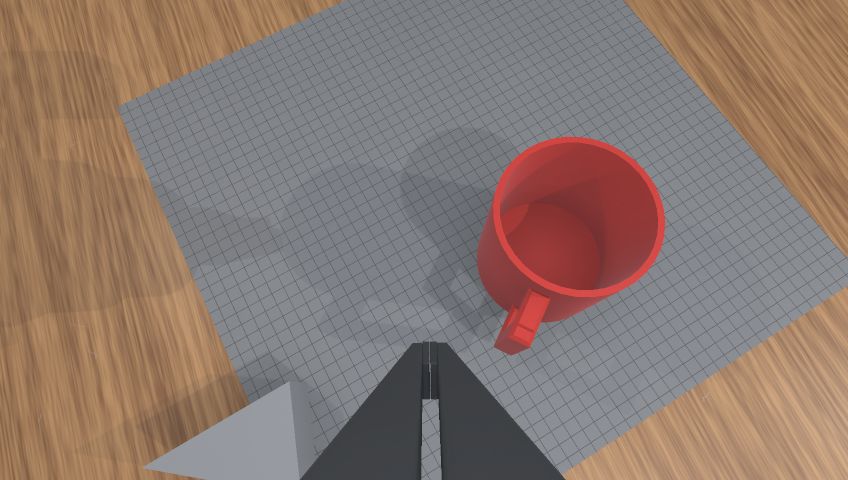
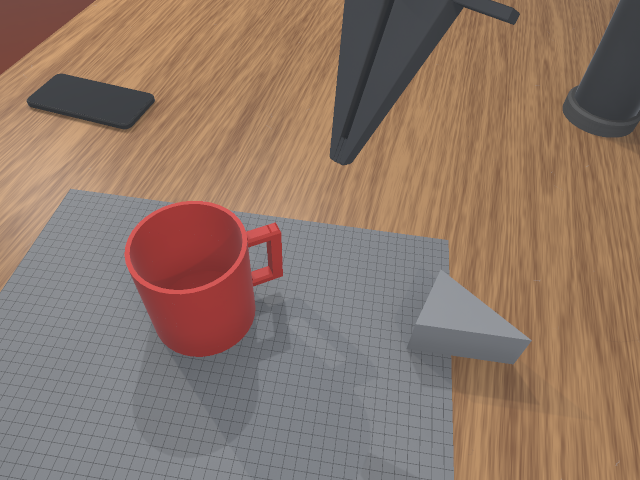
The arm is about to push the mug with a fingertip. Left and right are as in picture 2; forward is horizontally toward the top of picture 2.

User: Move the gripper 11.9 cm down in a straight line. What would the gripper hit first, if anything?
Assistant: Nothing
